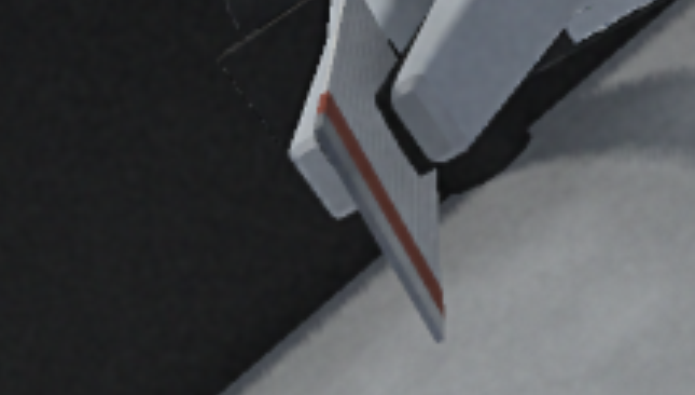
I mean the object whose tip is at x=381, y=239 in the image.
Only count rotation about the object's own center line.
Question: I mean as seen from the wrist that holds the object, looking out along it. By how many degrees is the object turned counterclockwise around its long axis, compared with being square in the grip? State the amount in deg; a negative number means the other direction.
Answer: 8
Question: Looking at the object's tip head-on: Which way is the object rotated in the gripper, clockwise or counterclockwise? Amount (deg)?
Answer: Clockwise, 8°
